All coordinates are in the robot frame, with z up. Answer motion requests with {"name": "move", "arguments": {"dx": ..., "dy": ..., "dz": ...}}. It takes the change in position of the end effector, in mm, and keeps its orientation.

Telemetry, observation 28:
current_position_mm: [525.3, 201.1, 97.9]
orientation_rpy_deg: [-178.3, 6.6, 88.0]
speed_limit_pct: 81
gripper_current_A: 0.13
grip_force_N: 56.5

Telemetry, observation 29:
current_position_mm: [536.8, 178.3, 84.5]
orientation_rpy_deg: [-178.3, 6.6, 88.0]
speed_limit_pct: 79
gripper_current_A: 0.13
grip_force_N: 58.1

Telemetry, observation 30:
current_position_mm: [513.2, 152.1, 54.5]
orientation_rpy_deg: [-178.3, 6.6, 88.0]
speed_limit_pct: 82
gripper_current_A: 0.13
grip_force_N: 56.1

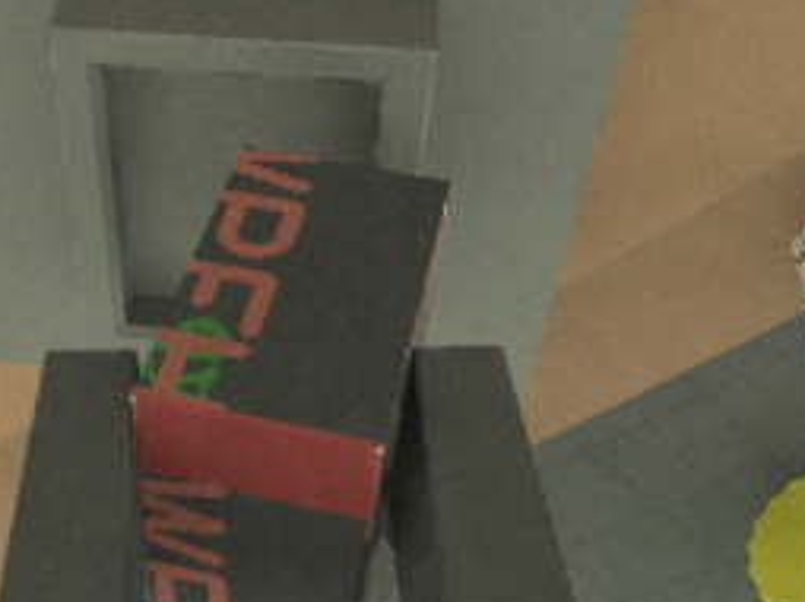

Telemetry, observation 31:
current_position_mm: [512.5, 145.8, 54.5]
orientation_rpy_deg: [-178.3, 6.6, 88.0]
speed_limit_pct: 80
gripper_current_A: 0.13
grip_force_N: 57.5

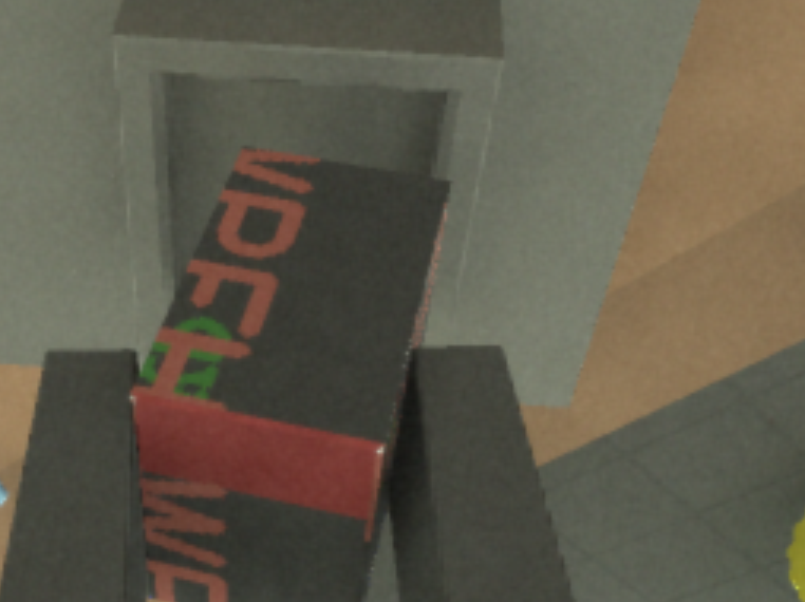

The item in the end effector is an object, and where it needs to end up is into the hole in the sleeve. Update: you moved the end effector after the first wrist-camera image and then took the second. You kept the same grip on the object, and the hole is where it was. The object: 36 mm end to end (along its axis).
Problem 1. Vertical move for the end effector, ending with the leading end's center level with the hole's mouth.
{"name": "move", "arguments": {"dx": 0.0, "dy": 0.0, "dz": -6.6}}
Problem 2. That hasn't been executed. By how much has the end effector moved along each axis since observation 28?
[-12.8, -55.3, -43.4]
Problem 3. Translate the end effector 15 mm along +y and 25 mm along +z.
{"name": "move", "arguments": {"dx": 0.0, "dy": 15.0, "dz": 25.0}}
